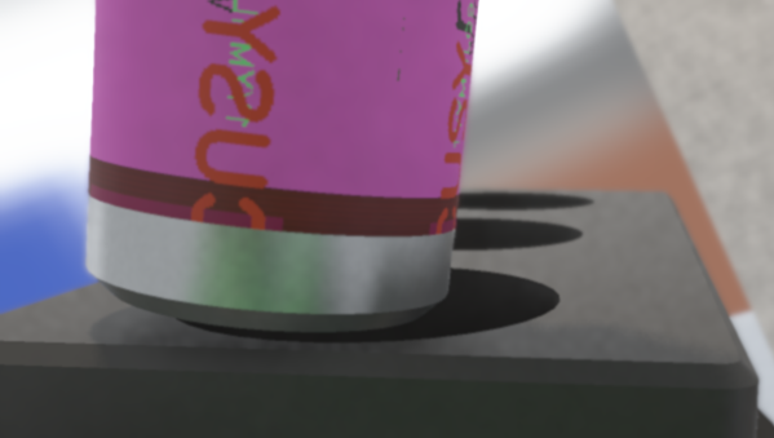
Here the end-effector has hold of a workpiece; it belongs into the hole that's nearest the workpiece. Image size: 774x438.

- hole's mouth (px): [372, 296]
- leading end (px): [274, 294]
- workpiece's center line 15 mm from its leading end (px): [286, 135]
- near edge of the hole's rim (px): [384, 341]
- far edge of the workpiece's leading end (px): [280, 268]
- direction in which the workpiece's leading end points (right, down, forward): [-0.13, 0.97, 0.18]
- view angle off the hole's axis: 79 degrees
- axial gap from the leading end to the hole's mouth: 0.18 cm
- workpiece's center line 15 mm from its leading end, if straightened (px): [266, 133]
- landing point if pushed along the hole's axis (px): [275, 313]

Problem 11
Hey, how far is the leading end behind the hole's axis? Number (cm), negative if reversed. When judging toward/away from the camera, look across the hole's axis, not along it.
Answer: -0.65

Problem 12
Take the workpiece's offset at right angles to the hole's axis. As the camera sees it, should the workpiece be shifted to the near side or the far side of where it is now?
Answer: the far side
